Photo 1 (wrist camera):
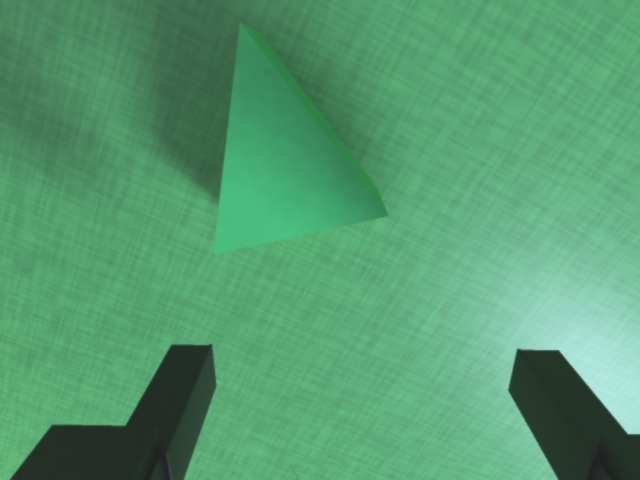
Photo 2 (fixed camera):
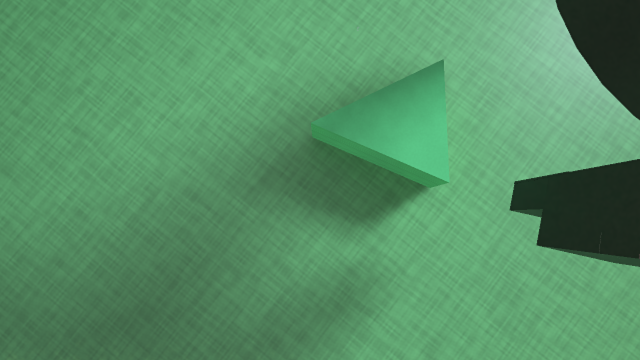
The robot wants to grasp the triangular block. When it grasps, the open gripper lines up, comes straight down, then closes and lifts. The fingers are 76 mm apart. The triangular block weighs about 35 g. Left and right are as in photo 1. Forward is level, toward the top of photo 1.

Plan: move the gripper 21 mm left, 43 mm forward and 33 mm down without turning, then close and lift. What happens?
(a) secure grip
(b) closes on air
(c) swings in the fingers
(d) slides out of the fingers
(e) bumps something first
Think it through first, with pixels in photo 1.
Open fingertips: [155, 170] and [417, 173]
Their height above the table: 15 mm
Way in: clear.
The fingers overlap it by 15 mm from their tips.
Width at the pads: 41 mm
Once gripped, the pads press on it about 25° from head-on.
Weight: about 35 g
Center of mass: [286, 161], 5 mm horizontally from the middle of where it's gripped
The pads can hold that.
Answer: a
